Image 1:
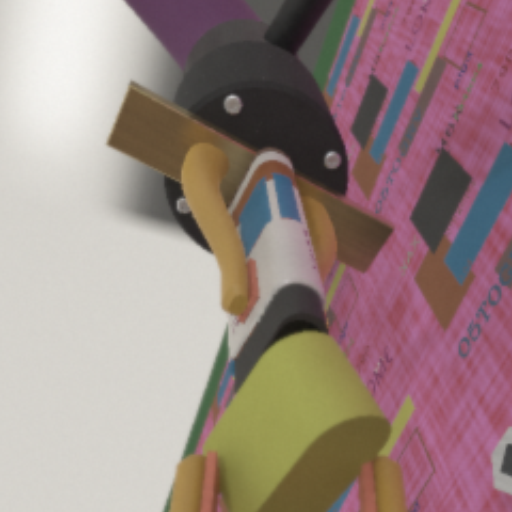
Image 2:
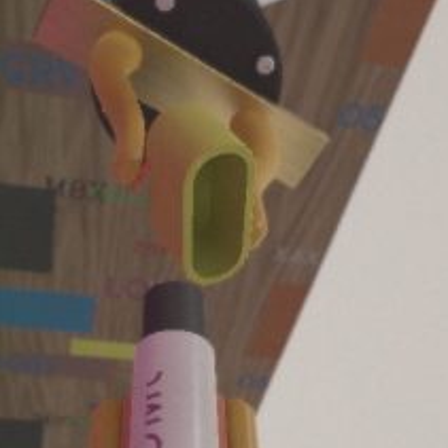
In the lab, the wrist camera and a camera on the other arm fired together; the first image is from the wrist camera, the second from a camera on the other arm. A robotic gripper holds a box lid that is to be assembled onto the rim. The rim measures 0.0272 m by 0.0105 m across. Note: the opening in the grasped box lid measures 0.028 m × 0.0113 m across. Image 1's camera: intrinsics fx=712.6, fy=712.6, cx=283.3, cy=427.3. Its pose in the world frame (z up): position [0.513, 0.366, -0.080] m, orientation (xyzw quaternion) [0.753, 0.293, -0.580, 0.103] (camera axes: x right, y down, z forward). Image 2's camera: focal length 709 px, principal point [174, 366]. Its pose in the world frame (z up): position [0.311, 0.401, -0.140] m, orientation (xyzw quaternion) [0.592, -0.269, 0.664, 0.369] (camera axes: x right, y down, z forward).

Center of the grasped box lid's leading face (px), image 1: [268, 403]
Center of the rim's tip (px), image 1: [280, 368]
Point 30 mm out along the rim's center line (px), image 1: [294, 468]
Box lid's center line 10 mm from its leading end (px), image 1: [293, 448]
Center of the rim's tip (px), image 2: [174, 339]
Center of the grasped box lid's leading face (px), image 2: [219, 219]
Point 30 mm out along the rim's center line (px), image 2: [174, 235]
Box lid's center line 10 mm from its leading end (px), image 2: [197, 194]
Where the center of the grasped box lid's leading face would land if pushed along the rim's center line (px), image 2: [225, 309]
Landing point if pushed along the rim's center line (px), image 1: [259, 324]
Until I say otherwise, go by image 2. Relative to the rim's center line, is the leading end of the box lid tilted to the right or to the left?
Right
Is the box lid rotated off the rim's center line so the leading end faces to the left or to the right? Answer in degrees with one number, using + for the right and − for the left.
24.0
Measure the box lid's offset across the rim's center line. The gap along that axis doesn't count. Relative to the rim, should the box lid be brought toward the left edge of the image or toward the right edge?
It should be brought toward the left edge.
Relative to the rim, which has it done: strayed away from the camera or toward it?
toward
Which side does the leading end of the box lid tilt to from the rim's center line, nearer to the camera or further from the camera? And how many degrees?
1.0° nearer
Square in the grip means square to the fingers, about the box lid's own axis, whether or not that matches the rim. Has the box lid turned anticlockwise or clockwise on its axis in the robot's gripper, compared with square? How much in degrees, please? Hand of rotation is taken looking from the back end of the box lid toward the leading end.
33.4° clockwise
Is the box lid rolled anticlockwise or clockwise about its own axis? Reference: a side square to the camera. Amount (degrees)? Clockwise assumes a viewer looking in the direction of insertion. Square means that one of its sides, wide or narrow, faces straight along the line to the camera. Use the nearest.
34.4° anticlockwise
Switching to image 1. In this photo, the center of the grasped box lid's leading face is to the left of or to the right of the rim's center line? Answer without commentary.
Left
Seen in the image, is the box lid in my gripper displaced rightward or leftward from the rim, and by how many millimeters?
Leftward, 3 mm
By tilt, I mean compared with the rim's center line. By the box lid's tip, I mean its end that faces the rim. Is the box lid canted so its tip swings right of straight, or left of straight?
Left
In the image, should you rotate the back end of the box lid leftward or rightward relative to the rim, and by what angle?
Leftward, 18.2°
